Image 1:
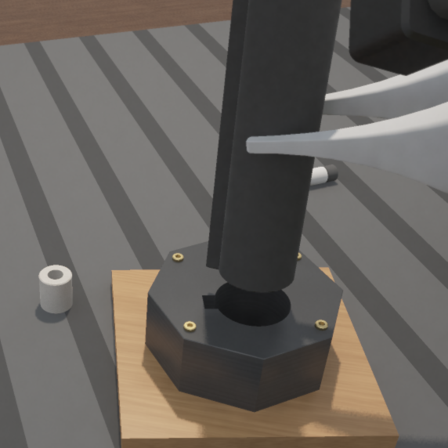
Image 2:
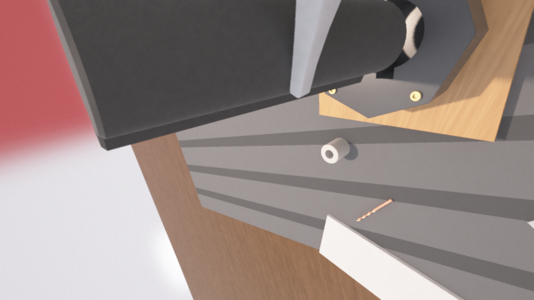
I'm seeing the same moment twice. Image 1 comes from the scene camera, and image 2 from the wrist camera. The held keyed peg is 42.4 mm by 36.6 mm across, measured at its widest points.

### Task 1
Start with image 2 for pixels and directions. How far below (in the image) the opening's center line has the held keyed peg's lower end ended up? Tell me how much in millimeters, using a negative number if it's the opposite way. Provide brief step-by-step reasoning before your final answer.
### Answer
Tip at (373, 38), opening at (388, 35)
Gap along the axis ≈ 16.8 mm
Pushed straight in, it lands at (386, 36)
Its miss has a component of 0.1 px toward the bottom of the picture
Scale that way ≈ 1.83 px/mm
Offset = 0.1 / 1.83 = 0.1 mm
Final answer: +0.1

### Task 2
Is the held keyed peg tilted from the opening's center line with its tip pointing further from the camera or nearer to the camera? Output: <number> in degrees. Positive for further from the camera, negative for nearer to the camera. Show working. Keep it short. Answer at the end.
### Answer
If it were straight, the held keyed peg would be seen about 24° from end-on
It's seen about 31° from end-on
Its rear end leans 31 - 24 = 7° further from the camera, so its tip points nearer to the camera
Final answer: -7

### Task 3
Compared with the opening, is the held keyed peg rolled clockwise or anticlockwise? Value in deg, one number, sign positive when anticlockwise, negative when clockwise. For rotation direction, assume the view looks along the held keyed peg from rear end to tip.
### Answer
-24

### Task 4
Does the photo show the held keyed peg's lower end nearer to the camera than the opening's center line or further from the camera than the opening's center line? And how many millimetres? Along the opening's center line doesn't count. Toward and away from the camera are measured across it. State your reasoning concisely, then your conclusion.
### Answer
Image 2: tip at (373, 38), opening at (388, 35)
Image 1: tip at (256, 273), opening at (252, 301)
Let g be the gap along the axis, d the offset away from image 2's camera, and s the offset downward in image 2
s ≈ 0.0 mm
In image 2 it looks 7.3 mm out along the axis: 0.37 g + 0.93 d = 7.3
In image 1 it looks 13.7 mm out along the axis: 0.78 g + 0.59 d - 0.21 s = 13.7
Solving: g = 16.6 mm, d = 1.2 mm
Final answer: 1.2 mm further

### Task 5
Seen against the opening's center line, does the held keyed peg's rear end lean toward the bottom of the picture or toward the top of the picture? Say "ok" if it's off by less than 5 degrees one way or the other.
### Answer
ok

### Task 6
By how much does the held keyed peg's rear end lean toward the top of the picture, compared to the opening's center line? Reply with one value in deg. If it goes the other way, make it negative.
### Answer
+1
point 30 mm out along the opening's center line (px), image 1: (260, 253)
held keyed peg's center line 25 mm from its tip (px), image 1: (262, 229)
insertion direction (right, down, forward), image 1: [0.02, 0.79, 0.61]
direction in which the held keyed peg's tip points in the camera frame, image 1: [0.00, 0.85, 0.53]
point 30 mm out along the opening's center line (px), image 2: (364, 39)
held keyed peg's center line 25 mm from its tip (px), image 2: (345, 41)
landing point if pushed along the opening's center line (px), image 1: (251, 300)
